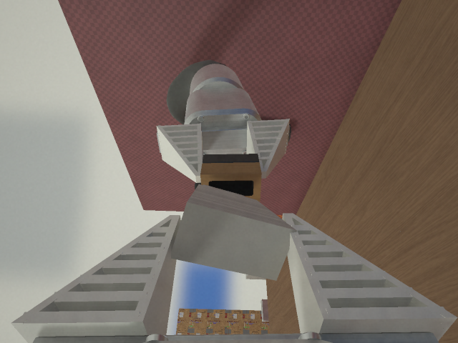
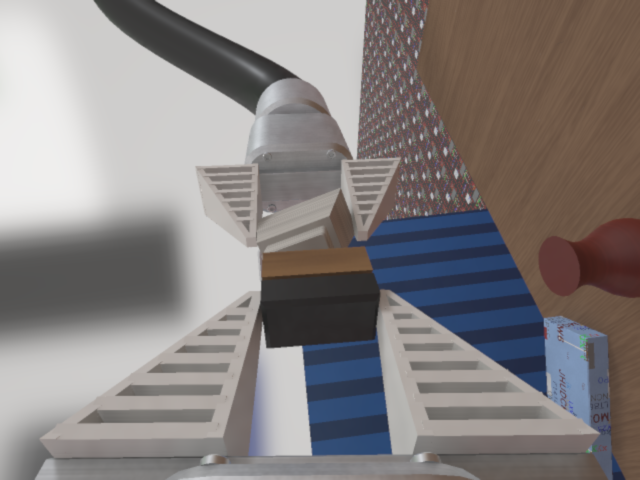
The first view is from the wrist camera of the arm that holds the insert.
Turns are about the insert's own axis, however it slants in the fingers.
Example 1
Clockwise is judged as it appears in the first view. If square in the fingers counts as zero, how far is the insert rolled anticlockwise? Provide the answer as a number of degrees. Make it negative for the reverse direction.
-19
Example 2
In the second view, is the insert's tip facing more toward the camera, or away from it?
Toward
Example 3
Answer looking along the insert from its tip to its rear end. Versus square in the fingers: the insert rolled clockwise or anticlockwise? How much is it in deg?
19 degrees anticlockwise
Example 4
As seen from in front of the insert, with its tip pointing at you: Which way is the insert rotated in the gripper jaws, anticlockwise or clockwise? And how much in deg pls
19 degrees anticlockwise
